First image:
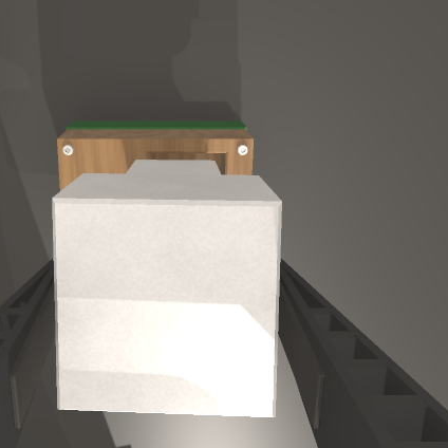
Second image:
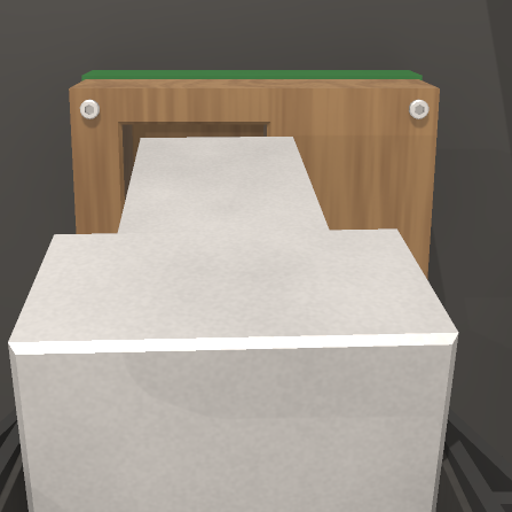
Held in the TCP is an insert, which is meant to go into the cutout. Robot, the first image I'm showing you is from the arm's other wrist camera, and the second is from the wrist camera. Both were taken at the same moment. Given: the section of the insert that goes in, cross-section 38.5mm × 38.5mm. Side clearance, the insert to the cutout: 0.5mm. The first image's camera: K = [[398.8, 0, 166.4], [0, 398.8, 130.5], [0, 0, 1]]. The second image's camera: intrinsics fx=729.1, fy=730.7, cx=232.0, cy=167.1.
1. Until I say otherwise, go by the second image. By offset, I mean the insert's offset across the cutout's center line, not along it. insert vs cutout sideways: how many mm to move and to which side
6 mm, left
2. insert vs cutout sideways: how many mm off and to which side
6 mm, right
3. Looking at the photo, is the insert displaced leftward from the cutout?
No
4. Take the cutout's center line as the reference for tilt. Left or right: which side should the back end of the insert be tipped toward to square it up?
Left
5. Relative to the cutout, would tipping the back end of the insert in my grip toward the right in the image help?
No
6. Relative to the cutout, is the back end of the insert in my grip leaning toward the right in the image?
Yes
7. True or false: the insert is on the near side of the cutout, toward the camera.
True
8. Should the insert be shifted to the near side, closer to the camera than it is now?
No
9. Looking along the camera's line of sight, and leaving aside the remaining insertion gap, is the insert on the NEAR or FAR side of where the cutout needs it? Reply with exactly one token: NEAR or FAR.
NEAR
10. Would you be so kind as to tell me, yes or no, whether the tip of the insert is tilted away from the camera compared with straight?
No
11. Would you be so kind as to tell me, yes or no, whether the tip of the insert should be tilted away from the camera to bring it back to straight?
Yes
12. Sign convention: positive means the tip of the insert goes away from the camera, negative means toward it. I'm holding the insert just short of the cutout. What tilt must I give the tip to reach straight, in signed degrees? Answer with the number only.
7
